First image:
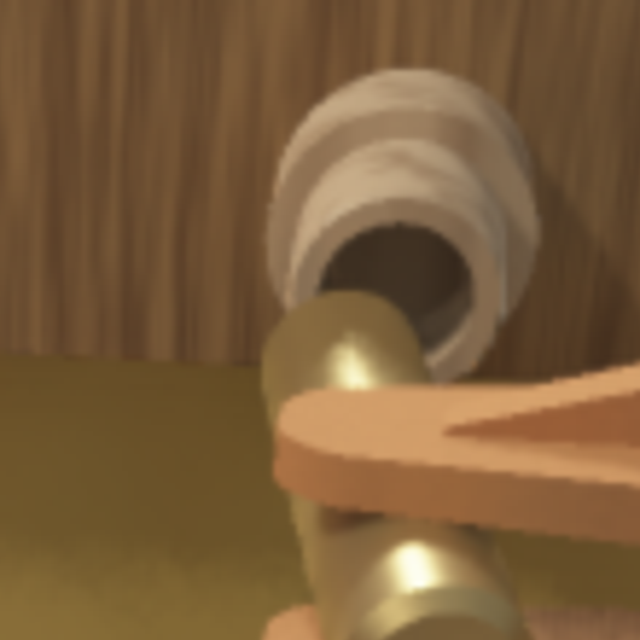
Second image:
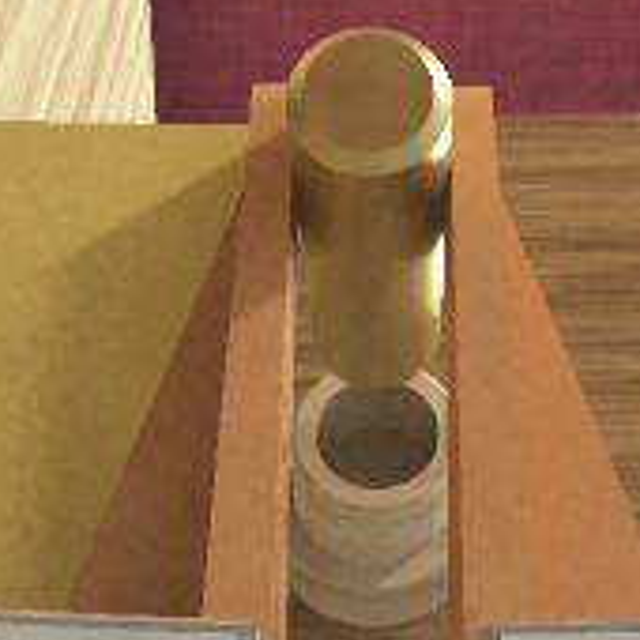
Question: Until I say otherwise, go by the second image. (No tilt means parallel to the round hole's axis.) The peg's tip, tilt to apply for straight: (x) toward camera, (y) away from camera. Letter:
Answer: x
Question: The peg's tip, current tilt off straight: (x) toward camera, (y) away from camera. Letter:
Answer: y
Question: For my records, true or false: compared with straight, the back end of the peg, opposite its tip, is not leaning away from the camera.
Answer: True
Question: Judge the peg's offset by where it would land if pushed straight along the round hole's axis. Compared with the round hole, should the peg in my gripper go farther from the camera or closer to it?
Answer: It should go closer to the camera.
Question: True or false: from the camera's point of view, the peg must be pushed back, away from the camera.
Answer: False
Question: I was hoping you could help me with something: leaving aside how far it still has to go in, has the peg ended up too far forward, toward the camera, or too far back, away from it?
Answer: back
